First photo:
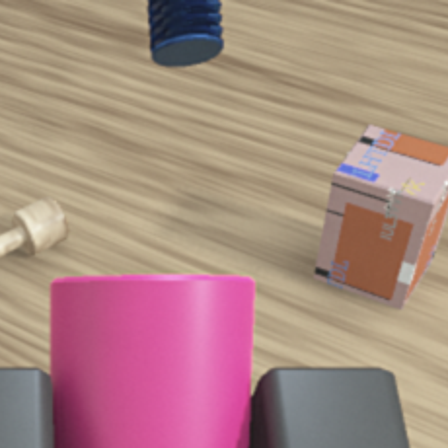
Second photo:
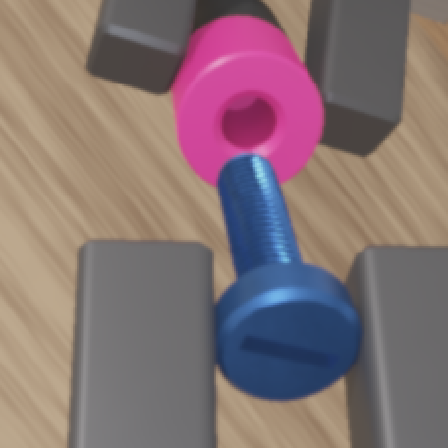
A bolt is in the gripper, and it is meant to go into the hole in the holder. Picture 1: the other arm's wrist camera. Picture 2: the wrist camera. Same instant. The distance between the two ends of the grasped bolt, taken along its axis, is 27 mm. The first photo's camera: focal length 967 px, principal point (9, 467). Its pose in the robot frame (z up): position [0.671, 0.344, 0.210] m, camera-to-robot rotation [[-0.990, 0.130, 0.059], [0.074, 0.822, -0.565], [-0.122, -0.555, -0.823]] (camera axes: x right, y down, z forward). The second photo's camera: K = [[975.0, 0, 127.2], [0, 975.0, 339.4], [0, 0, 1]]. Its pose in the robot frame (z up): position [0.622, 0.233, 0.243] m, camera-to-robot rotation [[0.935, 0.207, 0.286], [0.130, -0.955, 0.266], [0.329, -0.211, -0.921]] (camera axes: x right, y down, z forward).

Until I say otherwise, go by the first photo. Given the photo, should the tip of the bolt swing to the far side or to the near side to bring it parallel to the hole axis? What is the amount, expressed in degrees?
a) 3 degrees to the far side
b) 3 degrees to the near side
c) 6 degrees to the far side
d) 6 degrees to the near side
c
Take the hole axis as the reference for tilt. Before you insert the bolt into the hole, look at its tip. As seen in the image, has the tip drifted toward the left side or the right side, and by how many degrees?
The right side, 5 degrees
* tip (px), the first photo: (187, 54)
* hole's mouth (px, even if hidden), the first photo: (151, 278)
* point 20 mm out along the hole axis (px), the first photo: (157, 21)
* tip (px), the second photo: (246, 177)
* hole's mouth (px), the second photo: (249, 126)
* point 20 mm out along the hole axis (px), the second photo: (272, 194)
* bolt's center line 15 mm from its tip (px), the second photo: (268, 265)
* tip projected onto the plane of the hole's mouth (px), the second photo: (229, 119)
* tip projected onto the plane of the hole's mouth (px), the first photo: (180, 278)
